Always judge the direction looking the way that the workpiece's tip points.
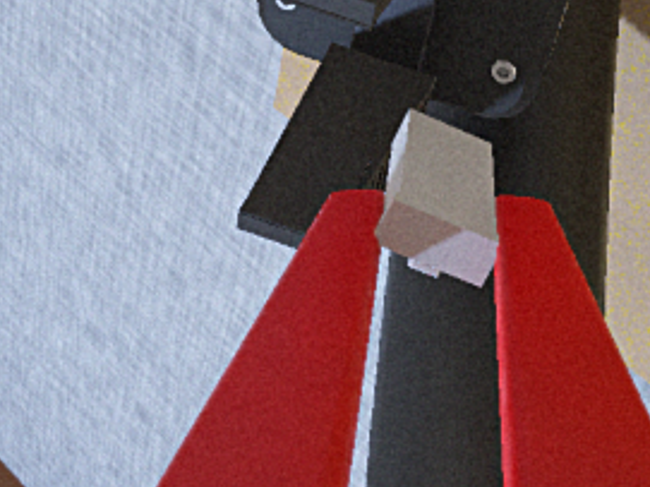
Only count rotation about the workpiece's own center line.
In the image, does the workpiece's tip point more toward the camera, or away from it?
Away
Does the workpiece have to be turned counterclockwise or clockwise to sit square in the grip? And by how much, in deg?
Counterclockwise, 23°
